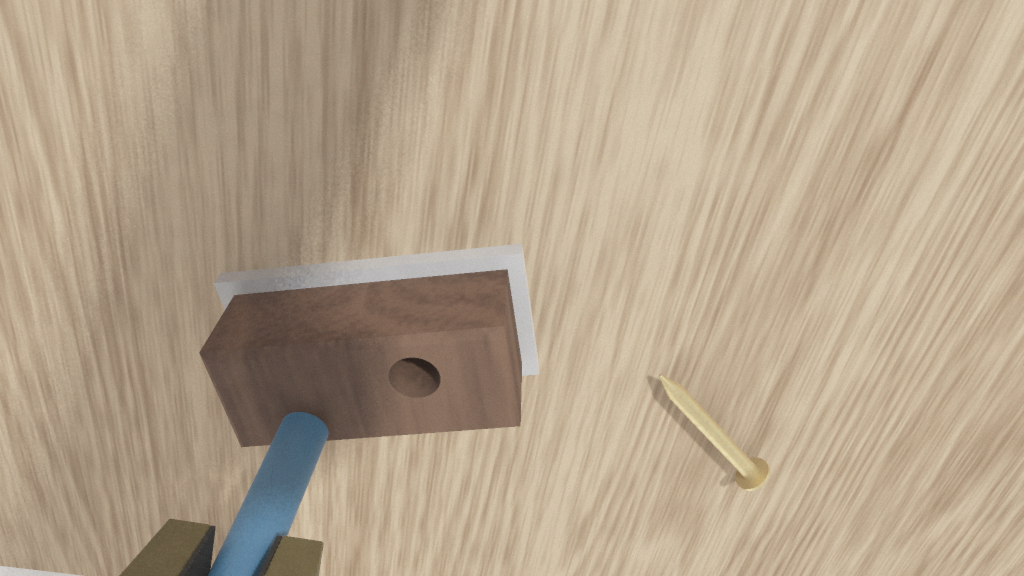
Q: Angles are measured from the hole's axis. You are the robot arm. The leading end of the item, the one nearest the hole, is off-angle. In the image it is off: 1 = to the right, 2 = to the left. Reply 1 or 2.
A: 1

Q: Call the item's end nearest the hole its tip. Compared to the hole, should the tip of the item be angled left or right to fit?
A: Left.

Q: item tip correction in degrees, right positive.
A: -3

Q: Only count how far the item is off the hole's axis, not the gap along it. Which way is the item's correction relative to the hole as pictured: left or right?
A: Right

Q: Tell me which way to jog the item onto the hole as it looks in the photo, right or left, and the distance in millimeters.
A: Right, 21.7 millimeters

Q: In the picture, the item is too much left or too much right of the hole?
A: Too much left

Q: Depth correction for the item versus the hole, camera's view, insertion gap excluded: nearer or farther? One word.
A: nearer

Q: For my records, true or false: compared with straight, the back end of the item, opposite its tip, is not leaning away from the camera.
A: False

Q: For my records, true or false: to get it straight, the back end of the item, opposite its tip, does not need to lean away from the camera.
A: True
